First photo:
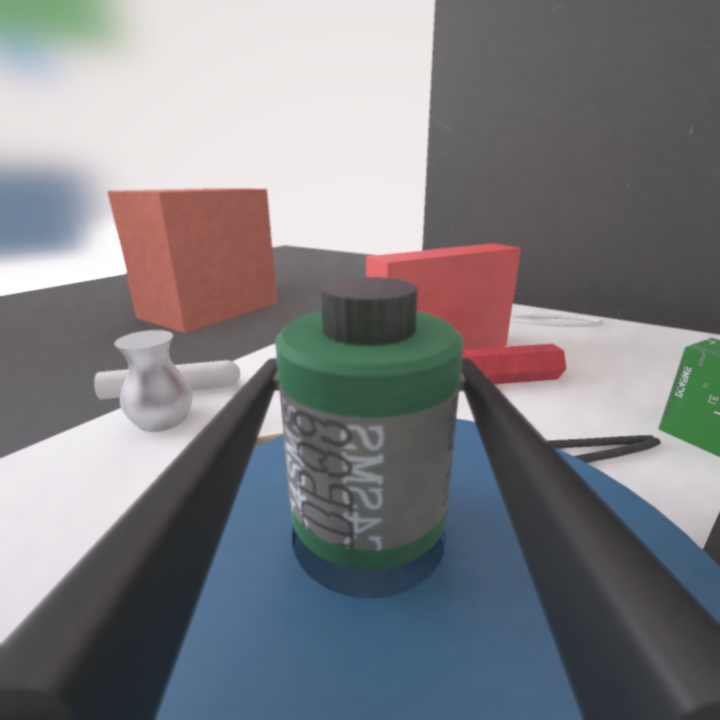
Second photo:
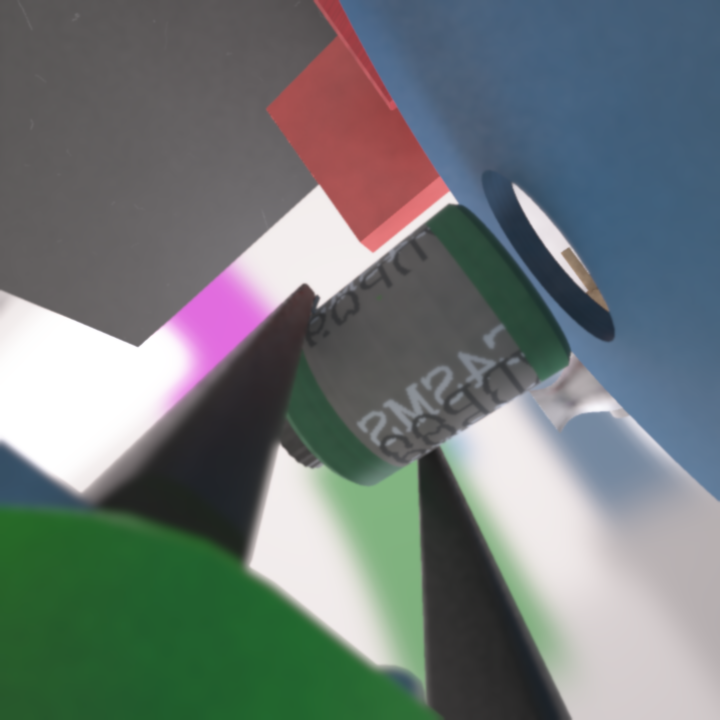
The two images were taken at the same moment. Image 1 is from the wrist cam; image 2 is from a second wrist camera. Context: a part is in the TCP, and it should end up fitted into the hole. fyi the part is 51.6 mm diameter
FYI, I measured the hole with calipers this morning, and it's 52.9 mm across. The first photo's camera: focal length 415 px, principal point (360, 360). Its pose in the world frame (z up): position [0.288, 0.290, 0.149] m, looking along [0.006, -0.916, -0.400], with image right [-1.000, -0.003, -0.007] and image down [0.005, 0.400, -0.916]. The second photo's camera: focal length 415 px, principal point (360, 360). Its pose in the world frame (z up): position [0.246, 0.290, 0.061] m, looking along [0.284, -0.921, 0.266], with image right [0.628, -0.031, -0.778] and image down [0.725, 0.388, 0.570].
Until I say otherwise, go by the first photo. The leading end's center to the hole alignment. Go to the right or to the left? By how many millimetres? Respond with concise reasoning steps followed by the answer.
Leading end at (368, 508), hole at (368, 528)
Gap along the axis ≈ 9.0 mm
Pushed straight in, it lands at (368, 528)
Its miss has a component of 0.0 px to the right
Scale that way ≈ 2.88 px/mm
Offset = 0.0 / 2.88 = 0.0 mm
Answer: 0.0 mm
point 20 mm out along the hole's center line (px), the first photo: (368, 482)
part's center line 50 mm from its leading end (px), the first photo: (368, 374)
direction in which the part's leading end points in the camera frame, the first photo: [0.01, 0.92, 0.40]
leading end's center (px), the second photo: (512, 280)
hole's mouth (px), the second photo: (542, 258)
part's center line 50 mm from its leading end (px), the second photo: (363, 385)
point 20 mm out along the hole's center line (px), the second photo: (476, 305)
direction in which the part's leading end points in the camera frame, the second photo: [0.78, -0.57, -0.27]
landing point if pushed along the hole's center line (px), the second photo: (543, 258)
